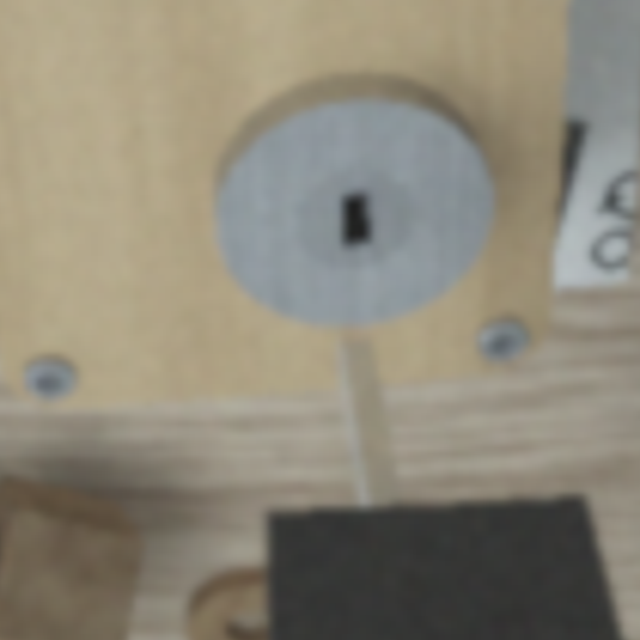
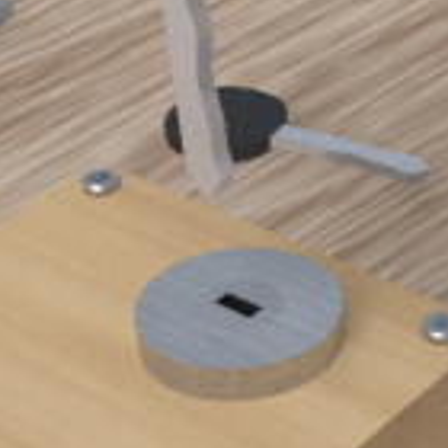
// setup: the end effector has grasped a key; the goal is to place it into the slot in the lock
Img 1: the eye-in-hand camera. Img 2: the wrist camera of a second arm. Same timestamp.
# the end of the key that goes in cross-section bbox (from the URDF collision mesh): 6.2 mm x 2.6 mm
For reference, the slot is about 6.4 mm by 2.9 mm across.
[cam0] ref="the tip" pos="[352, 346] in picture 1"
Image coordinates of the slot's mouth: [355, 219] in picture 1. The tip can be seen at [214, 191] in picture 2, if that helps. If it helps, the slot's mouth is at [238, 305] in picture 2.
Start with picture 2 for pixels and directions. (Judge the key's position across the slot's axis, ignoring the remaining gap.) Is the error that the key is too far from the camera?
No
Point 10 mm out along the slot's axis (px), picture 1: [367, 282]
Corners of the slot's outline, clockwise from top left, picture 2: [213, 302], [227, 292], [264, 308], [249, 318]
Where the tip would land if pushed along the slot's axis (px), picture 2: [225, 314]
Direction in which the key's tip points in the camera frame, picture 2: [0.08, 0.84, 0.53]
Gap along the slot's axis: 19.0 mm

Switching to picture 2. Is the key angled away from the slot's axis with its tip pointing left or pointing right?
Right

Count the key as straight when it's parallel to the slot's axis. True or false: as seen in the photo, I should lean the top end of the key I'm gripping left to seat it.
False
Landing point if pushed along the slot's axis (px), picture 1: [330, 220]
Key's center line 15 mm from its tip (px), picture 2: [199, 84]
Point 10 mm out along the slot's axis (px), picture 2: [233, 242]
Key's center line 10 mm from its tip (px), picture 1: [364, 417]
